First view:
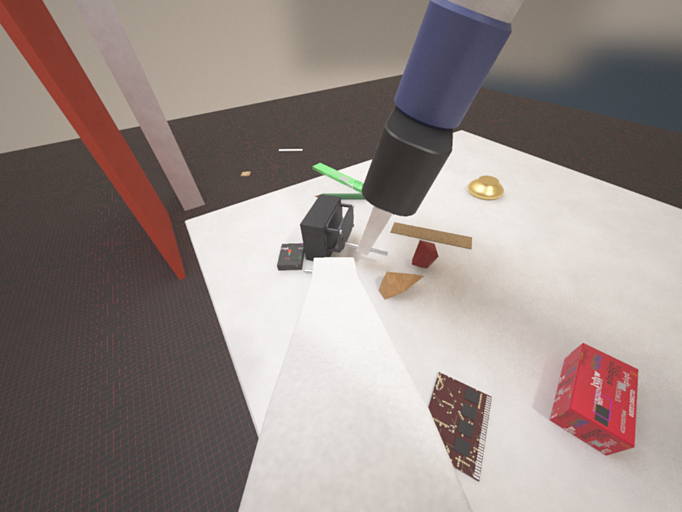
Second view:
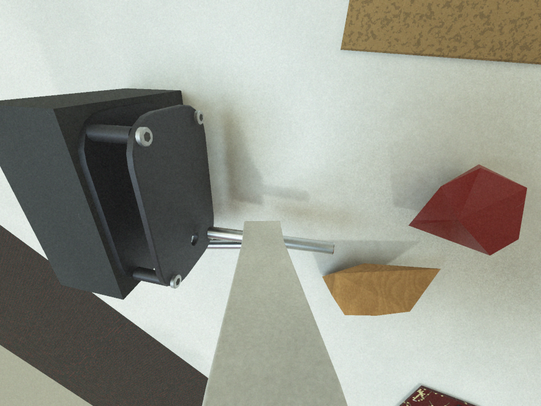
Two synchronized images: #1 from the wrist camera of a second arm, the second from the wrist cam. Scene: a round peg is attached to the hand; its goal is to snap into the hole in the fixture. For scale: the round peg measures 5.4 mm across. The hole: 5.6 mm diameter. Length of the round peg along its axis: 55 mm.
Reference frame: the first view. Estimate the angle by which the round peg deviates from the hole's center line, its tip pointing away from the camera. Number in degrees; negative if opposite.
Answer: -2.0

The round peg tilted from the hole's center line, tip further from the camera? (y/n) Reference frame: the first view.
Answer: no

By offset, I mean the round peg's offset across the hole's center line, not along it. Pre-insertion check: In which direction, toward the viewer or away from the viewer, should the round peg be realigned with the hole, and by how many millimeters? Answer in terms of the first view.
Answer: Toward the viewer, 4 mm

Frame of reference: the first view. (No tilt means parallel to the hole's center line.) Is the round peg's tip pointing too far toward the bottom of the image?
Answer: No

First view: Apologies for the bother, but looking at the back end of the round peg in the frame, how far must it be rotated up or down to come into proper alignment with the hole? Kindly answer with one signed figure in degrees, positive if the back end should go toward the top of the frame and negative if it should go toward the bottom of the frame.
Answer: +3.2°

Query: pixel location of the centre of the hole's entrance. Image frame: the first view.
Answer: [342, 239]

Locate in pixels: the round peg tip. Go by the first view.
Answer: [345, 243]

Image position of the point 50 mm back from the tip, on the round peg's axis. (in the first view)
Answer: [383, 252]

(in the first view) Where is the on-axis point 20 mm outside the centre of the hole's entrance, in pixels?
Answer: [357, 242]

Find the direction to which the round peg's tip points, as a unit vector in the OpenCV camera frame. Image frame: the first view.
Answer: [-0.95, -0.24, 0.20]

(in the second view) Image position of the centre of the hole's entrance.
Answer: [195, 238]

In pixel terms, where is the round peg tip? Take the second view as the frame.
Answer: [208, 232]

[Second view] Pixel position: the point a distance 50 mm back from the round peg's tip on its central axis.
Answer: [320, 246]

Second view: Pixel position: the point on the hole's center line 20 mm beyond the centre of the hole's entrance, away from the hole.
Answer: [238, 246]

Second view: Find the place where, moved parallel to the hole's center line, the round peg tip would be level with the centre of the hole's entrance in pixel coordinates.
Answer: [201, 230]

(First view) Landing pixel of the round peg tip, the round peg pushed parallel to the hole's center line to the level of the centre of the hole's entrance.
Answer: [342, 243]

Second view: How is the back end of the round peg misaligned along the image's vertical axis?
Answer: Tilted up

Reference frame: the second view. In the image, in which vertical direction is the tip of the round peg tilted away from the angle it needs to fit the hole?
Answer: Down
